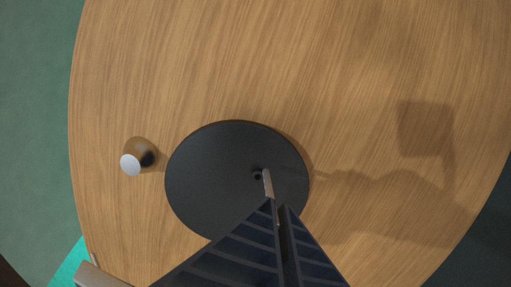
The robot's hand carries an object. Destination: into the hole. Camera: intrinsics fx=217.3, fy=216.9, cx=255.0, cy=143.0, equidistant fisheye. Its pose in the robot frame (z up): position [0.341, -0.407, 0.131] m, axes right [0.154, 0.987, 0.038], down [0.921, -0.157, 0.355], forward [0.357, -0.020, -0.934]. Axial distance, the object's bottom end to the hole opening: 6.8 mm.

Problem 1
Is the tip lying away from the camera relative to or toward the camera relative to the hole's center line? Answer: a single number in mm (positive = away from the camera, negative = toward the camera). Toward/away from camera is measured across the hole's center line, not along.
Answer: -7

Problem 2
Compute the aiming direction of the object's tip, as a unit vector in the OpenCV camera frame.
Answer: [-0.04, -0.36, 0.93]

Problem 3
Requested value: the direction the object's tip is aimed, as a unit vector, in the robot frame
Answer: [0.00, 0.00, -1.00]

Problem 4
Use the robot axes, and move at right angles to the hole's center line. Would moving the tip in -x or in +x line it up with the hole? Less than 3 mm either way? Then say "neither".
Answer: +x

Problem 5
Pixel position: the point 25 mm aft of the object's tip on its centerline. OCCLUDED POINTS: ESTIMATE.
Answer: (269, 195)

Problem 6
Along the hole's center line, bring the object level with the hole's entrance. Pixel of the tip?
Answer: (264, 165)

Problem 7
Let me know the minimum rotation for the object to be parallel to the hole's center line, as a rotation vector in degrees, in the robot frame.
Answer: [0, 0, 0]

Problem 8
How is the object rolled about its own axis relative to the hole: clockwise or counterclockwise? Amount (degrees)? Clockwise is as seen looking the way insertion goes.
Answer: Can't tell exactly from this view: somewhere between 22 degrees clockwise and 19 degrees counterclockwise. A closer look or another angle would help.

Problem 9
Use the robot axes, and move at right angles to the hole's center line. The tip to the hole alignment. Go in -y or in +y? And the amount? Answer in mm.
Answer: -y, 5 mm

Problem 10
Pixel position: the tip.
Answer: (265, 171)
